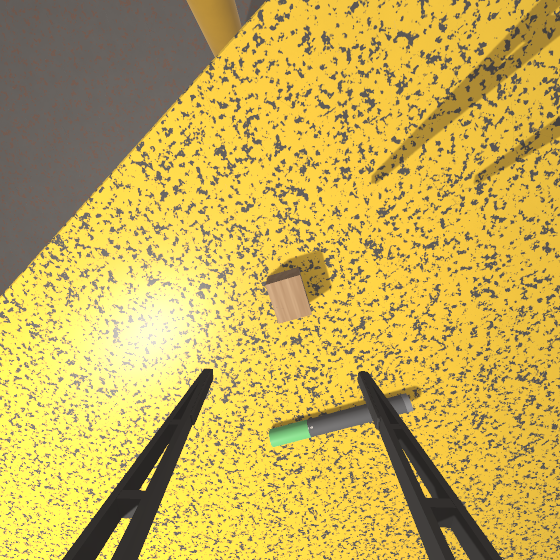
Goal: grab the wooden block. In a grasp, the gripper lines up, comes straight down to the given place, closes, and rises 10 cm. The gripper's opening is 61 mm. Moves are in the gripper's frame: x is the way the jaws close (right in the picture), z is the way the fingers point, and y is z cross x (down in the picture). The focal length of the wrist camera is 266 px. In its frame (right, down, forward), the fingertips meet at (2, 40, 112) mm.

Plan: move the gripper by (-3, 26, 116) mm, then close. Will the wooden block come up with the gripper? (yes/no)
no
